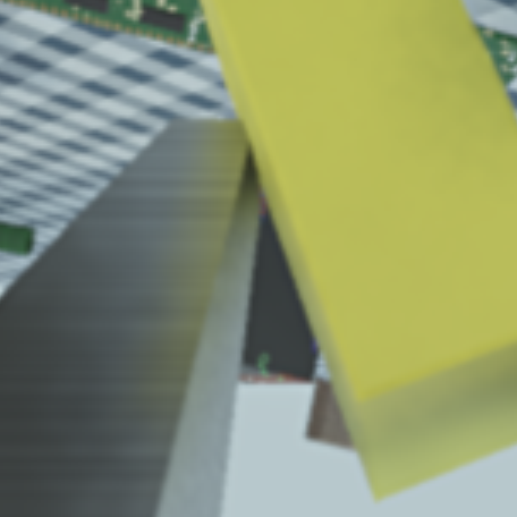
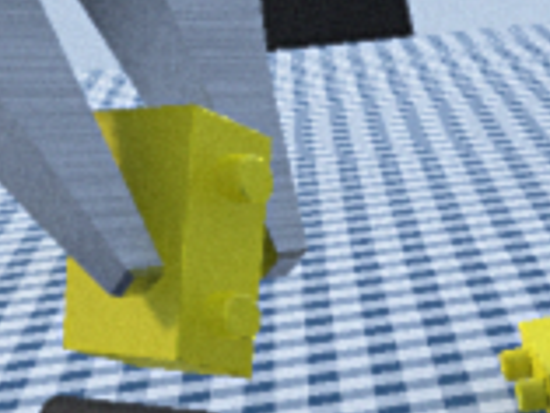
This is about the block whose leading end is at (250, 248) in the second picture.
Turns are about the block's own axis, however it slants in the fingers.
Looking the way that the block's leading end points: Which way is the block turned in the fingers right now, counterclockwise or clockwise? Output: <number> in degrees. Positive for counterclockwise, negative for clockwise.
21
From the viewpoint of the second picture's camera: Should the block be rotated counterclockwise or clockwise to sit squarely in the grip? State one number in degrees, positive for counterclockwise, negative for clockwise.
21
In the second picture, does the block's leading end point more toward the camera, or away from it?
toward
